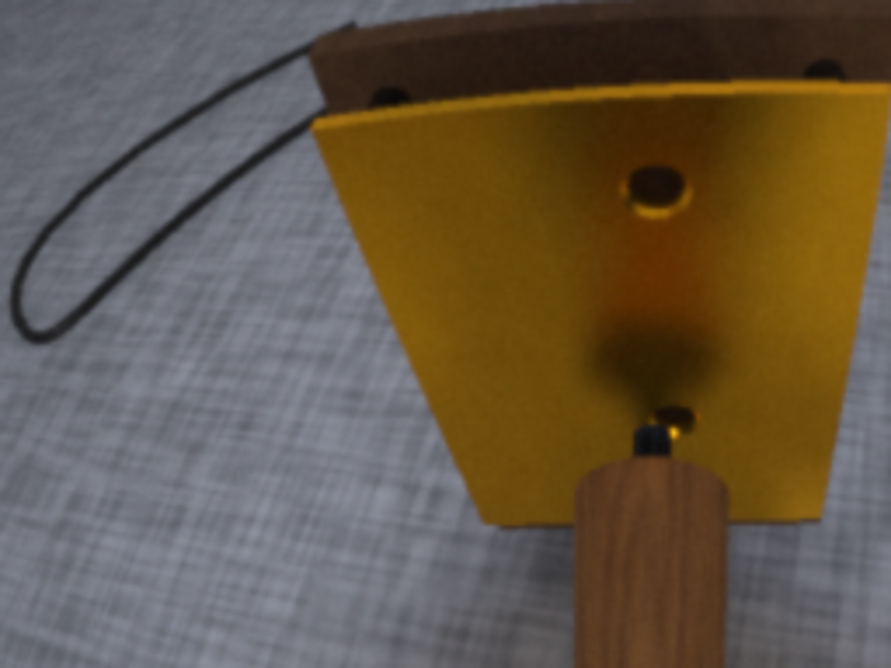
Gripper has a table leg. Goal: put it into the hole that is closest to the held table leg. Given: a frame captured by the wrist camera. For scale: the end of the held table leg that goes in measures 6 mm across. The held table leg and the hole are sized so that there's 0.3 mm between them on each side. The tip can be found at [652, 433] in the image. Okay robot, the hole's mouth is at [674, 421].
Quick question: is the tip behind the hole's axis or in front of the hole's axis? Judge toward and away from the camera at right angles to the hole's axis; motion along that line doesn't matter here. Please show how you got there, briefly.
Tip at [652, 433], hole at [674, 421]
Gap along the axis ≈ 1.1 mm
Pushed straight in, it lands at [652, 428]
Its miss has a component of 7.2 px away from the viewer
Scale that way ≈ 3.76 px/mm
Offset = 7.2 / 3.76 = 1.9 mm
Final answer: Behind
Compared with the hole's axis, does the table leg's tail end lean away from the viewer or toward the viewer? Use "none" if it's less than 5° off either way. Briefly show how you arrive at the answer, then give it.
If it were straight, the table leg would be seen about 56° from end-on
It's seen about 56° from end-on
Its tail end leans 56 - 56 = 0°
Final answer: none
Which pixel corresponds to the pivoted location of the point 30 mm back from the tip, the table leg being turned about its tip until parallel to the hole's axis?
[649, 617]
